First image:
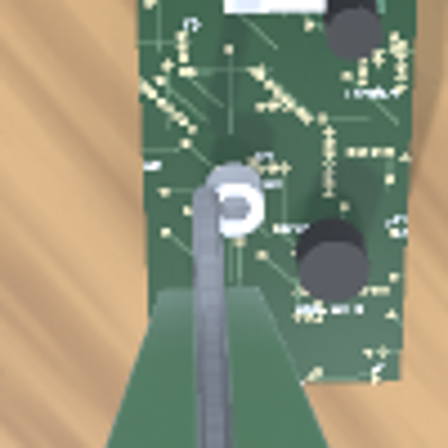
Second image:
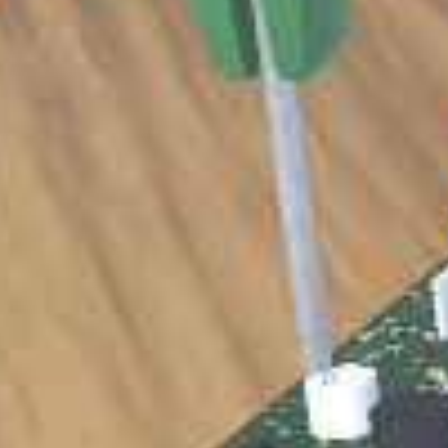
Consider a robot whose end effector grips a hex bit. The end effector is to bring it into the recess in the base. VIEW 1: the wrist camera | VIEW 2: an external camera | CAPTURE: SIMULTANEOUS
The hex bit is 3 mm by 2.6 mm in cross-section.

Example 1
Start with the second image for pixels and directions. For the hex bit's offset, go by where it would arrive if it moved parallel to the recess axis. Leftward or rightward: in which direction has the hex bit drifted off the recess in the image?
Leftward
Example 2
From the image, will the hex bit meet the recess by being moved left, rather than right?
No
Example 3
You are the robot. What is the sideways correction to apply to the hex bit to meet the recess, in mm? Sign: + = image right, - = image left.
+2 mm
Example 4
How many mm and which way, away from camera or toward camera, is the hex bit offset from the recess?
3 mm away from the camera.
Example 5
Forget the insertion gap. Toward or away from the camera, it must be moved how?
Toward the camera
